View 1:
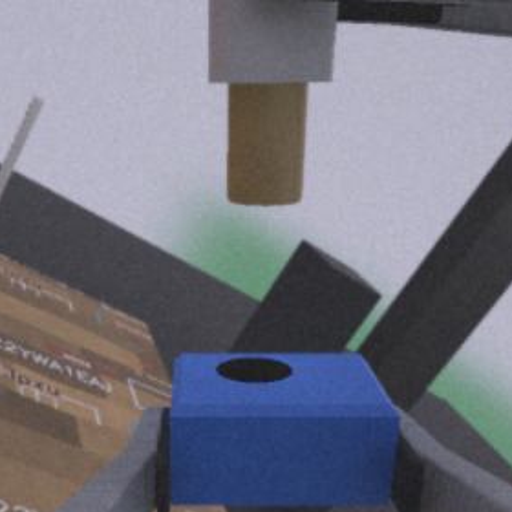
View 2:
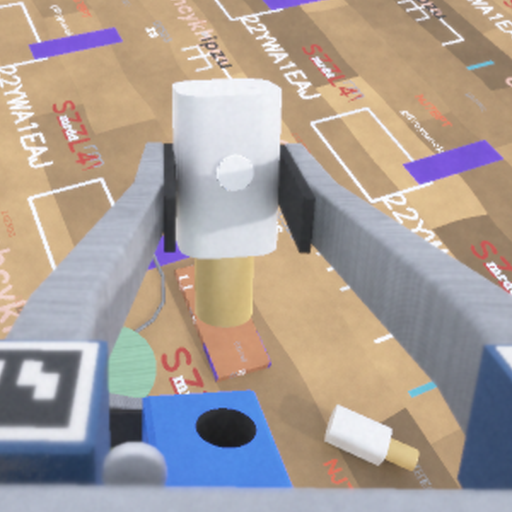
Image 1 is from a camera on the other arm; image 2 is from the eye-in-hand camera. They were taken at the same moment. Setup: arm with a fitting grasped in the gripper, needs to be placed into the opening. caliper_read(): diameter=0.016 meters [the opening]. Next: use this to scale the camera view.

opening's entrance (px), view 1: (254, 369)
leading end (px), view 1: (264, 200)
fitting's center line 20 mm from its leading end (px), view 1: (268, 80)
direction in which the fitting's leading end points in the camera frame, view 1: [0.01, 0.89, 0.45]
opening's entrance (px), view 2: (225, 427)
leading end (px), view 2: (223, 313)
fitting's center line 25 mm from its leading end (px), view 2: (224, 218)
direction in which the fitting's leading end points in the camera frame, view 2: [0.02, 0.96, 0.29]
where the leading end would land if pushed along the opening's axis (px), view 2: (218, 429)
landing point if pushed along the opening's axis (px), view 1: (258, 372)
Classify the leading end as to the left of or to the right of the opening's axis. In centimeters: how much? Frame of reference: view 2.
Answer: left, 0.18 cm
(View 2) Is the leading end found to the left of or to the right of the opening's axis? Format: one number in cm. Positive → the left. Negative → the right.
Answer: 0.18
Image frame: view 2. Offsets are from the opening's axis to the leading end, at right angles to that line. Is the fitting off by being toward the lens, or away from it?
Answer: Toward the lens, 1.1 mm.
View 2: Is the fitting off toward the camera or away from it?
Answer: toward
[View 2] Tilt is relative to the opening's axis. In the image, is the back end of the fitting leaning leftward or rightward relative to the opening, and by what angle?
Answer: Leftward, 2°
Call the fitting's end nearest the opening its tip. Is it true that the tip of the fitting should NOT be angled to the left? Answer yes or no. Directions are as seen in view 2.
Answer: no
